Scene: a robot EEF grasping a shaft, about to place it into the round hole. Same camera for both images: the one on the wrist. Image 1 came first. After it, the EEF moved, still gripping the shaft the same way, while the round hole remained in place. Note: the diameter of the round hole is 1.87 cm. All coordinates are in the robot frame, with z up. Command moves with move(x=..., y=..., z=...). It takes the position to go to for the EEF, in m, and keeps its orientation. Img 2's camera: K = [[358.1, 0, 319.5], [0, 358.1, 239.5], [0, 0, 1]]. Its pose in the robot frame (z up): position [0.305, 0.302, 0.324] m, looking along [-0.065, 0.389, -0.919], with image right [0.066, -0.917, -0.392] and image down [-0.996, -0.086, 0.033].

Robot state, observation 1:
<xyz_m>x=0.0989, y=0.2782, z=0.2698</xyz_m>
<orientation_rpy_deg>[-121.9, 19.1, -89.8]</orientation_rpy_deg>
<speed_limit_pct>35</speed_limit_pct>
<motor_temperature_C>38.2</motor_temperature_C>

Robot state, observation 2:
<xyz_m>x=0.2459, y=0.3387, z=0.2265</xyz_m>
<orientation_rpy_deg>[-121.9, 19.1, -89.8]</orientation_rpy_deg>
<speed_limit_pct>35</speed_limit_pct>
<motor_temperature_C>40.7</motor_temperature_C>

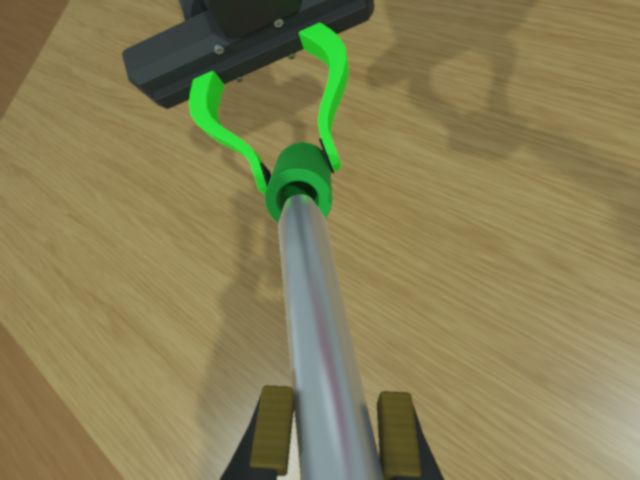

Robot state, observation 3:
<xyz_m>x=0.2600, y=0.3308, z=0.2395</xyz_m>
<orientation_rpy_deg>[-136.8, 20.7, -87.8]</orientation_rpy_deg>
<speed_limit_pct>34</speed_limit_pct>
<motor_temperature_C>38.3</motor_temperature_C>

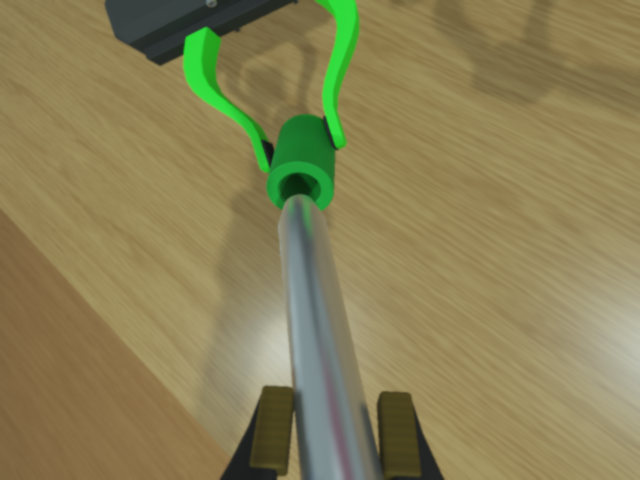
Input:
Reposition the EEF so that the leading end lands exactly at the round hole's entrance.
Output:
move(x=0.2673, y=0.3378, z=0.2257)

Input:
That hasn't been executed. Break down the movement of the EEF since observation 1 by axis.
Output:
x=0.1611, y=0.0526, z=-0.0303
